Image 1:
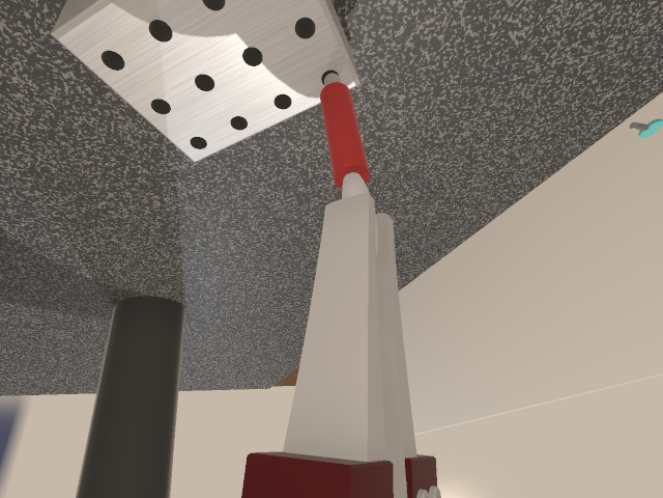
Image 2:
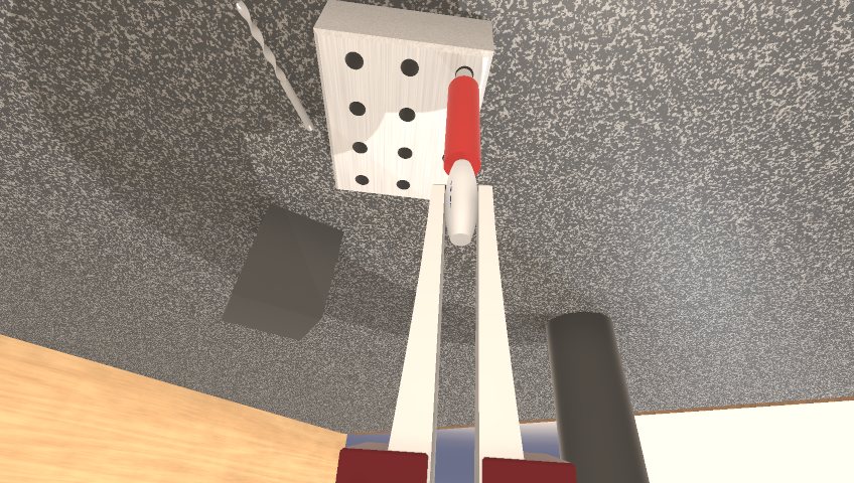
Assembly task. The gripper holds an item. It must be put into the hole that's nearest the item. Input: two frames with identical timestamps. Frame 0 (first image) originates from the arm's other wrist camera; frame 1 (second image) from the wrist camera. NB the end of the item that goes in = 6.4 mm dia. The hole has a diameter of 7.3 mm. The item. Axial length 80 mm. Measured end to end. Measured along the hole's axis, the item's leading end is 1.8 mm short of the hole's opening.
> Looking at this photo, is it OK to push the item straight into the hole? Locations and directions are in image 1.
Yes. It's lined up and straight, so guide it straight in.

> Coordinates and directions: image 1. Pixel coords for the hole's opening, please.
[330, 78]

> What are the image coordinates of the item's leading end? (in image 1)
[331, 80]

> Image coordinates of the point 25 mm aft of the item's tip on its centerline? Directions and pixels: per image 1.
[340, 123]

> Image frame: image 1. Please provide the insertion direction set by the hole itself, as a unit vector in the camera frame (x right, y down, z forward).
[-0.12, -0.84, 0.52]

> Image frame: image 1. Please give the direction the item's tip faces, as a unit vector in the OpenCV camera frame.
[-0.12, -0.85, 0.52]

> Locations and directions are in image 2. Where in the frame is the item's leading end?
[463, 76]

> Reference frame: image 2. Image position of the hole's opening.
[464, 74]

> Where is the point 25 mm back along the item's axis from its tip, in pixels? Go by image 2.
[463, 114]

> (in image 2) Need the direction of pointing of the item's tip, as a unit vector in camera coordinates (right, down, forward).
[0.06, -0.79, 0.61]

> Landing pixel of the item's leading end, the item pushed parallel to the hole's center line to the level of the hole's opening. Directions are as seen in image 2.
[463, 73]

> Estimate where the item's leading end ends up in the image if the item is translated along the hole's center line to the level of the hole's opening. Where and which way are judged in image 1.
[331, 77]
